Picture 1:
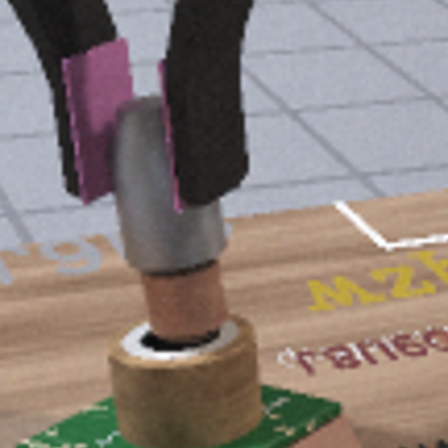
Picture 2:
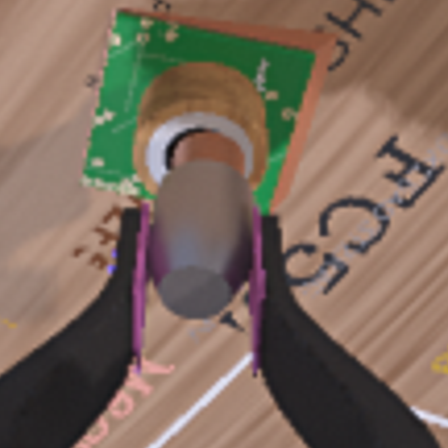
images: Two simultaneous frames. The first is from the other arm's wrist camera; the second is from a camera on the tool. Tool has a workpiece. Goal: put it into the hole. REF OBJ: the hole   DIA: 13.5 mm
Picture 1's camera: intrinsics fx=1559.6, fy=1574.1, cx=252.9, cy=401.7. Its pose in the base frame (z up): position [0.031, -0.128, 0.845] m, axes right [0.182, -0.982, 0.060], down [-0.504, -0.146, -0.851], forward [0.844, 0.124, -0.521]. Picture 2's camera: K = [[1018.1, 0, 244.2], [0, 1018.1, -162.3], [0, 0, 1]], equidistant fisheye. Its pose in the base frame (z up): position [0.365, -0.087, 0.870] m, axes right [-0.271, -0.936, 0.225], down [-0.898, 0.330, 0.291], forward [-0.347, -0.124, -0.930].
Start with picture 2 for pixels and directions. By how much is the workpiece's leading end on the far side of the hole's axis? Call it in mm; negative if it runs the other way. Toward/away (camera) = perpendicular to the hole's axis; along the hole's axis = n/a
-0.8
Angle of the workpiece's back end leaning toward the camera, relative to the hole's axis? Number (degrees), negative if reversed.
-1
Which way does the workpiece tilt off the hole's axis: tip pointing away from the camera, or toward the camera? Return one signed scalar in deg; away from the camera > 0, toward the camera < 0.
-1
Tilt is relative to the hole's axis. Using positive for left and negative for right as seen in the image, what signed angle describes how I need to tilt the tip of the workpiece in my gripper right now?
3°
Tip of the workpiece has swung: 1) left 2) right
2
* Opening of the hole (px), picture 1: [180, 336]
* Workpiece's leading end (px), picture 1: [191, 333]
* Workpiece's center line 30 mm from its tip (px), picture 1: [159, 156]
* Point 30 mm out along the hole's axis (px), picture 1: [157, 159]
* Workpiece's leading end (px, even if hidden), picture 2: [209, 156]
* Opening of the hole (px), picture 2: [200, 158]
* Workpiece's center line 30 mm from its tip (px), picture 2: [198, 258]
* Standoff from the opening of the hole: 0.4 mm
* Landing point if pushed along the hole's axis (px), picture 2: [209, 155]
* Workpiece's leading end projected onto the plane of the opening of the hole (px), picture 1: [191, 335]
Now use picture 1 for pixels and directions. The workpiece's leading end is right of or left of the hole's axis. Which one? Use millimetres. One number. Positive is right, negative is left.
+1.9
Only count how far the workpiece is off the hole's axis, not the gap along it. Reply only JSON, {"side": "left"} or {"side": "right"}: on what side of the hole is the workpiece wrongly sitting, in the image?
{"side": "right"}
